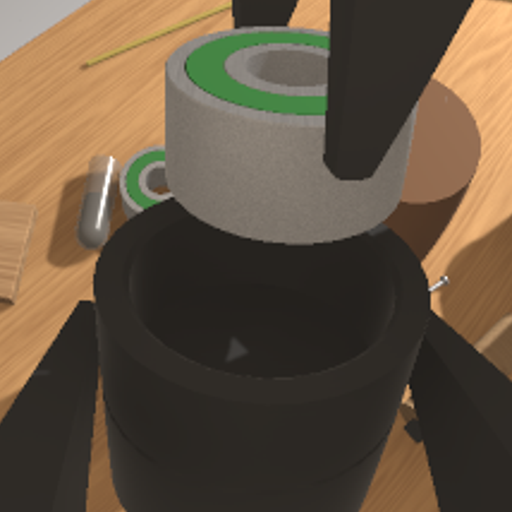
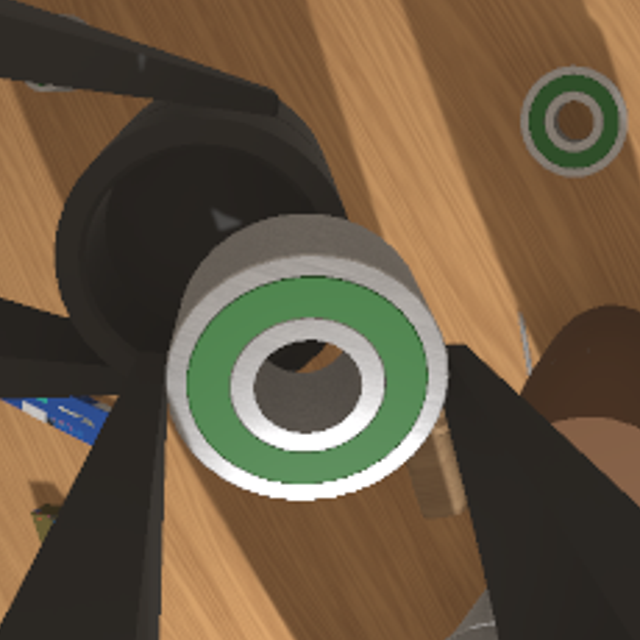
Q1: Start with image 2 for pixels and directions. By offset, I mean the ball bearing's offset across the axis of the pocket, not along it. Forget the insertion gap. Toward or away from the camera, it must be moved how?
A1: Toward the camera

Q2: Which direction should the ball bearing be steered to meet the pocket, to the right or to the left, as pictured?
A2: It should be steered to the left.
